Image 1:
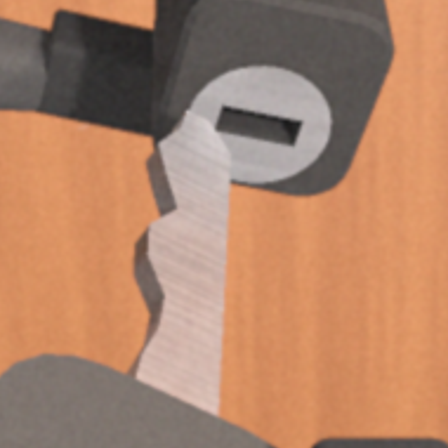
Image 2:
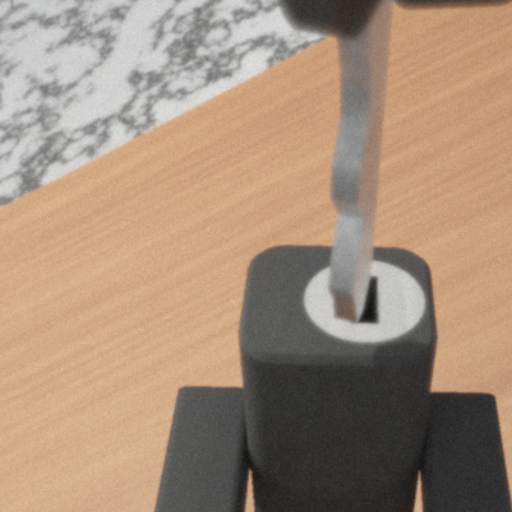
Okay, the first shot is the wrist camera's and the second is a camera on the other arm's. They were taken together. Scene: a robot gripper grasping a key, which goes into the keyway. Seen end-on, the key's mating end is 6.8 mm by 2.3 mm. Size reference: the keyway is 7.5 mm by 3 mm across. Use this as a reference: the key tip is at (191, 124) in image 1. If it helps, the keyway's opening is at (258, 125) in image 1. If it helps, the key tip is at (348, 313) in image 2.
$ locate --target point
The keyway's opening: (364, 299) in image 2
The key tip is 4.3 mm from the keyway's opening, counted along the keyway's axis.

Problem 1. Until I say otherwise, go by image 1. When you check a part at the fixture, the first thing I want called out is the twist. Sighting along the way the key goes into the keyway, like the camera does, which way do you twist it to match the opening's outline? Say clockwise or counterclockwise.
counterclockwise
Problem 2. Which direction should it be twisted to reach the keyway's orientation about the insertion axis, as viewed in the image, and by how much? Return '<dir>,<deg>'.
counterclockwise,17
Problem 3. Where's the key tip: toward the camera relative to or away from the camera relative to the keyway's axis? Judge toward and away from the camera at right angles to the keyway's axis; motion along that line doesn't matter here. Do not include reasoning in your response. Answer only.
toward
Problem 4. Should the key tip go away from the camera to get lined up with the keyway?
yes
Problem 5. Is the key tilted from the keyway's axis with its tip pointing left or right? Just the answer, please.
right
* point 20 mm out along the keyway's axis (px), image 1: (269, 275)
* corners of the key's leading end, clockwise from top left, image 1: (187, 110), (208, 120), (194, 138), (174, 128)
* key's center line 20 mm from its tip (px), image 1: (177, 281)
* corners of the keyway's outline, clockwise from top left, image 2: (350, 275), (377, 276), (379, 324), (350, 323)
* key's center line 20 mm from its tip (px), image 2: (358, 144)
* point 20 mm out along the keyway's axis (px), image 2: (372, 138)
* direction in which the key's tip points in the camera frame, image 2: [-0.02, 0.70, 0.71]
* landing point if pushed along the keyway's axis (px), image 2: (347, 344)
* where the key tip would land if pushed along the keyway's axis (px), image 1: (190, 95)
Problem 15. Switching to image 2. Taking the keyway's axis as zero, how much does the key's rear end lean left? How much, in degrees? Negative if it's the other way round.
-1
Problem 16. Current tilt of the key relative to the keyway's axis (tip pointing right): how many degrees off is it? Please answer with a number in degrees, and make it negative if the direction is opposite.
-1
